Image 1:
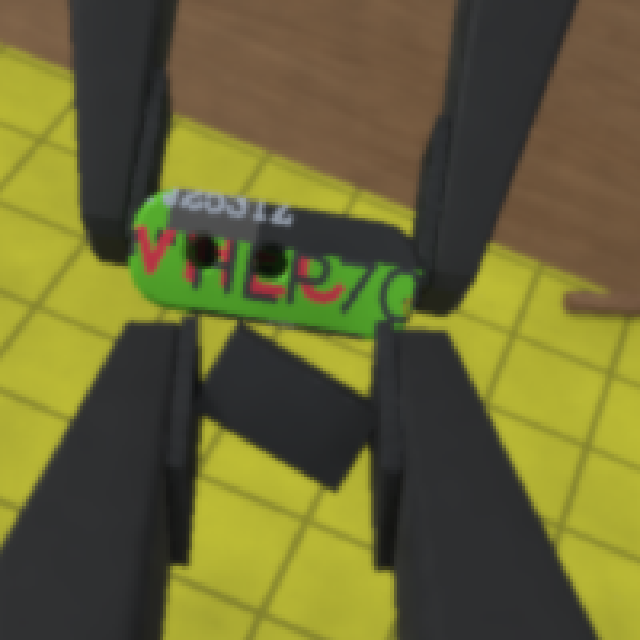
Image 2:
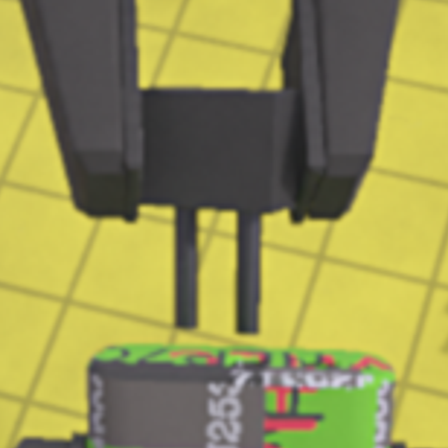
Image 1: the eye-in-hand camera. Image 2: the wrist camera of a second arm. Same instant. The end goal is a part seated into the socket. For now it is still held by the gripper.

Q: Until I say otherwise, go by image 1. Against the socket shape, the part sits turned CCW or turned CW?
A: CW
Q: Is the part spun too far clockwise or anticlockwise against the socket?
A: clockwise
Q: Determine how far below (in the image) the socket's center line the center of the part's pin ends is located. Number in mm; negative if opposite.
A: 14.3
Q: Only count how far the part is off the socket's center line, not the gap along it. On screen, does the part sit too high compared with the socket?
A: No
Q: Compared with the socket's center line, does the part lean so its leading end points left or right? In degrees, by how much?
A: Left, 1°
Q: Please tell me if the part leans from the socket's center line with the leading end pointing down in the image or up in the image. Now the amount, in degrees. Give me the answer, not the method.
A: Up, 1°
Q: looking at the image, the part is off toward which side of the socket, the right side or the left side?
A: the right side
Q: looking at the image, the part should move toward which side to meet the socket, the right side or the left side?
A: the left side
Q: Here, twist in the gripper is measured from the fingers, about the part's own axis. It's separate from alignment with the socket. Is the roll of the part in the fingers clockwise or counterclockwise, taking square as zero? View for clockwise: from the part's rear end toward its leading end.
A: Clockwise
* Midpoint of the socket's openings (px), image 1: x=236, y=257
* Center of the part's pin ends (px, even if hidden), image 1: x=285, y=379
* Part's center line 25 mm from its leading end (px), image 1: x=286, y=409
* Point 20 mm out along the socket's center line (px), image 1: x=228, y=261
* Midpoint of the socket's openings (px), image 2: x=283, y=361
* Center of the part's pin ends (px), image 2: x=216, y=330
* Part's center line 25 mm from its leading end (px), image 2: x=218, y=112
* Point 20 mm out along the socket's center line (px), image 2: x=291, y=176
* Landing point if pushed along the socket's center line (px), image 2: x=216, y=332
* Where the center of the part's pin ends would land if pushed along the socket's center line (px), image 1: x=285, y=379
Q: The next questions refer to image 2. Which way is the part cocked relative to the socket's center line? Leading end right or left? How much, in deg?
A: Right, 1°
